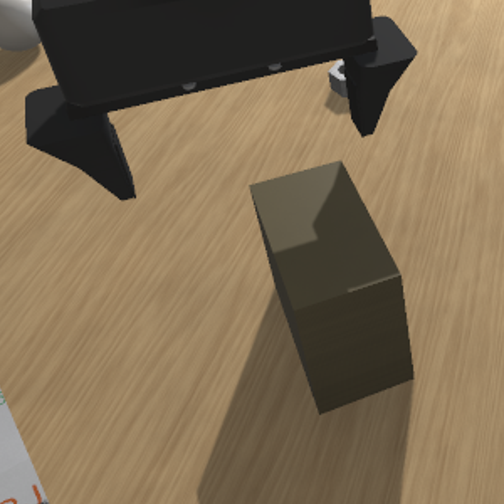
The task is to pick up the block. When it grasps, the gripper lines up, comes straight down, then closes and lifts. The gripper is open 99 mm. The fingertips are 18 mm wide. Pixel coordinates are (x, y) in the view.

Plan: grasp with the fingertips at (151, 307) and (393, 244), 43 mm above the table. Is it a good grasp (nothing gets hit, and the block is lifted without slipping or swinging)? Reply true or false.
true
